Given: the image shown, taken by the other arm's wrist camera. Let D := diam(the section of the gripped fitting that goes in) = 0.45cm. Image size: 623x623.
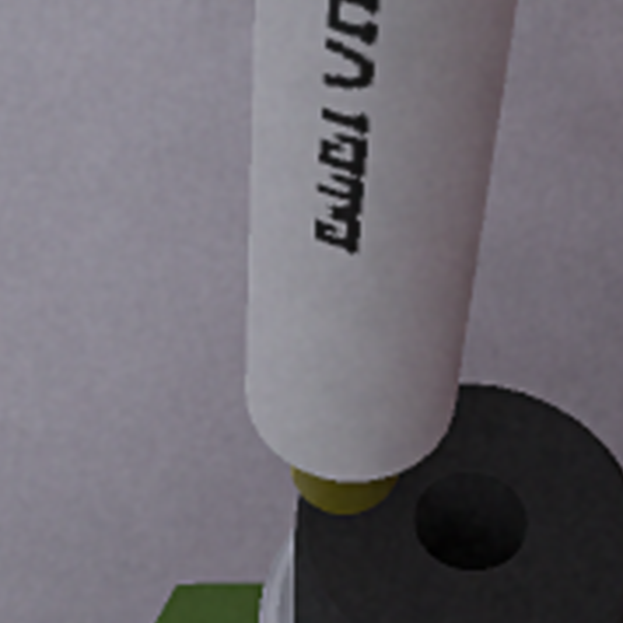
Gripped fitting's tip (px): [343, 474]
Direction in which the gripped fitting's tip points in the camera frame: [-0.08, 0.68, 0.73]
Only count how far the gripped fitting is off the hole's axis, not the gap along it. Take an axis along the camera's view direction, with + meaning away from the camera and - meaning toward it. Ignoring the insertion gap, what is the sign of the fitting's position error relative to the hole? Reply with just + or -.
+
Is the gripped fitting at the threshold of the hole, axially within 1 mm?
Yes
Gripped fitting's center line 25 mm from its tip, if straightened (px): [364, 48]
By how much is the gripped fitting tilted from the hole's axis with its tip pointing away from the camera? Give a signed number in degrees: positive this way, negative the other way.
2
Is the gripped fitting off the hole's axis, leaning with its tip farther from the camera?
Yes
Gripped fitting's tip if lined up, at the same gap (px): [471, 513]
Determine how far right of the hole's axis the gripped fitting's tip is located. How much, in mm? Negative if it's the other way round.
-5.4
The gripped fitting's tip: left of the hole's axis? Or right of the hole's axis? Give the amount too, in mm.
Left, 5.4 mm
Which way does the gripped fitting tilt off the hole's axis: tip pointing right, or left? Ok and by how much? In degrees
Left, 1°
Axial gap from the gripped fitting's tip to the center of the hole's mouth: 0.5 mm
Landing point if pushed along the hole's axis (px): [343, 481]
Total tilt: 3°
